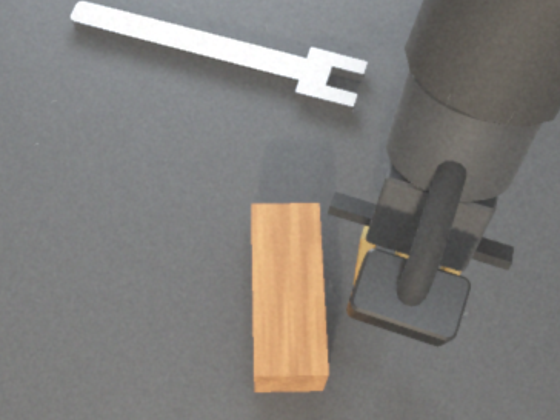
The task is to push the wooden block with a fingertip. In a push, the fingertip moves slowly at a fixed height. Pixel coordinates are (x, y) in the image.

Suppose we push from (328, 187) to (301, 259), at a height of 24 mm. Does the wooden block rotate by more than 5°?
No.
